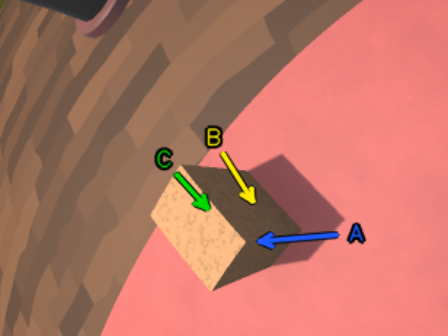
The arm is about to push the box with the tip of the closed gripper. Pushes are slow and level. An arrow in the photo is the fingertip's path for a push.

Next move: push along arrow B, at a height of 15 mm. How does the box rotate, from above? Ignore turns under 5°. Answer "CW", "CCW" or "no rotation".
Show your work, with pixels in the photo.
The push goes from [223, 154] to [252, 201].
In the photo, it goes mostly down.
The center of mass is at [230, 222]. Projected to the push's height, it's at [248, 219].
The push's line passes right of the center of mass.
Pushing down, right of the center of mass, turns it clockwise.
Answer: CW
